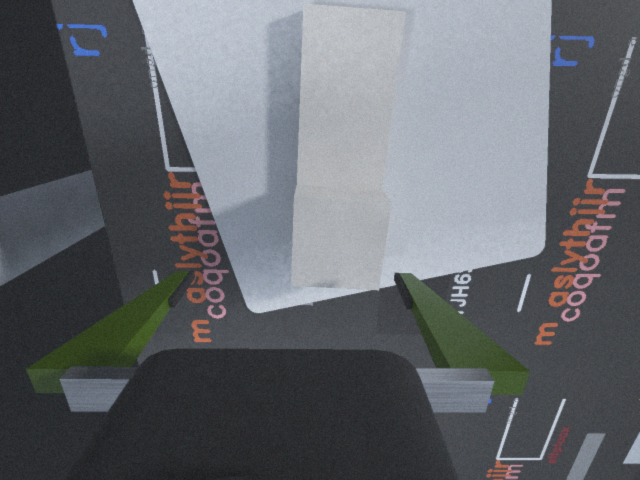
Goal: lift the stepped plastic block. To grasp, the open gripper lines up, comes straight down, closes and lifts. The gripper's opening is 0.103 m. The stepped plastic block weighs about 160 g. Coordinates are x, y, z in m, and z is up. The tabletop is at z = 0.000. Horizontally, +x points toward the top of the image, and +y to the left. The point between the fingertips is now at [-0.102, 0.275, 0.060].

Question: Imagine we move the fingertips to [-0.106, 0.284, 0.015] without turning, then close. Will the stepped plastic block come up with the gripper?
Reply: No

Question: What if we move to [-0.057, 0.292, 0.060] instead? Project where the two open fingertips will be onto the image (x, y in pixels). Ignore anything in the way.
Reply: [145, 188] and [367, 191]

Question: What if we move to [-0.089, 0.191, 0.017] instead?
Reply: [351, 221] and [515, 223]
